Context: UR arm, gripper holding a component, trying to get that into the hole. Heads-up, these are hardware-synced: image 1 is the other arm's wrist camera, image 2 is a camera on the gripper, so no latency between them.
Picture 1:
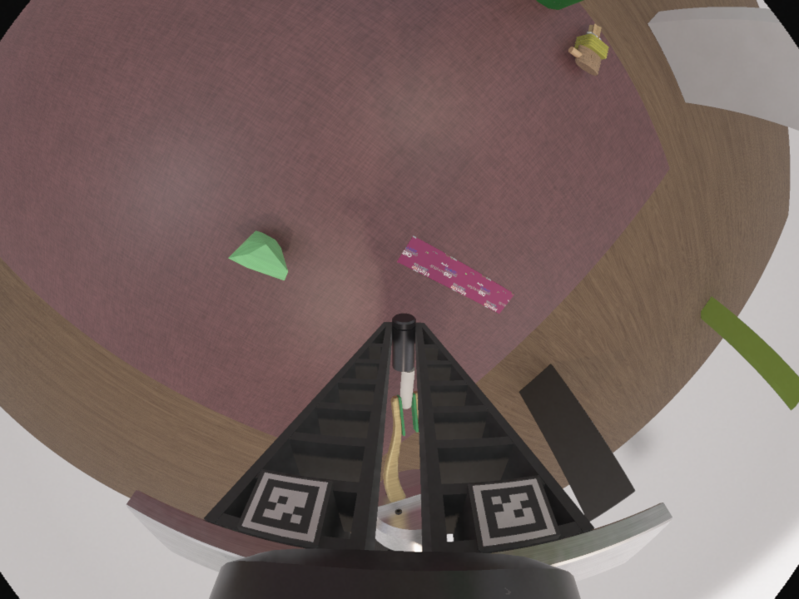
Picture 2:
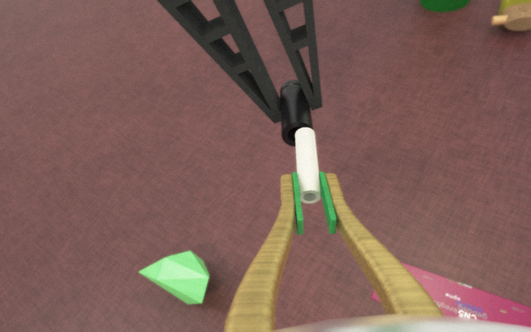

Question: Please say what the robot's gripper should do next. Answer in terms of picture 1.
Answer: Swing the component's tail end 2.3° toward the viewer, pivoting on its leading end. Move the component 2.9 mm to the left. Then guide it straight in.
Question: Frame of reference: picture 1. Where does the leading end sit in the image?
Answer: (408, 368)
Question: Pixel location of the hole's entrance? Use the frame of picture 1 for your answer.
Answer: (403, 365)
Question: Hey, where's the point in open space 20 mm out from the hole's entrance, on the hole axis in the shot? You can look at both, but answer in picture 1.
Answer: (402, 392)
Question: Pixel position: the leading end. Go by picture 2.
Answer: (304, 134)
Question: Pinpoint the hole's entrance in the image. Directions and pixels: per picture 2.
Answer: (297, 134)
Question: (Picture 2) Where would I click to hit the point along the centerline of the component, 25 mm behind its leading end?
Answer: (309, 187)
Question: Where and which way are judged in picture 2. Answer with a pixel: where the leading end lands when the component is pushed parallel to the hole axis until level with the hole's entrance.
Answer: (304, 131)
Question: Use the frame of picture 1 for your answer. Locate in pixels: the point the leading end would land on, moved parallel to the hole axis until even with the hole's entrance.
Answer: (408, 365)
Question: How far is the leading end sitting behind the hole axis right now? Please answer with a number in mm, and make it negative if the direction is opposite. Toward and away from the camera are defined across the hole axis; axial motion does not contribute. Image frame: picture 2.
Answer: -1.1
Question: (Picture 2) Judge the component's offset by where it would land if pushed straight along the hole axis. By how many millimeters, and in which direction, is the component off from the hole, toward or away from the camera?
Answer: 1.1 mm toward the camera
